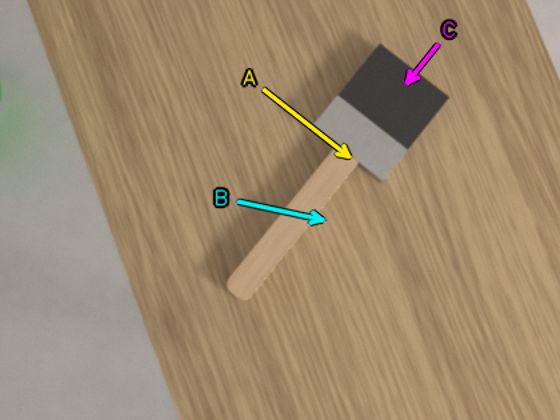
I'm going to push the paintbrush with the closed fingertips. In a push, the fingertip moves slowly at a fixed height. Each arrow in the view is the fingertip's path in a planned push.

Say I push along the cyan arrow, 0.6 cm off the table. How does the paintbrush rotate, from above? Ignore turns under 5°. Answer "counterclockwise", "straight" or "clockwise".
counterclockwise
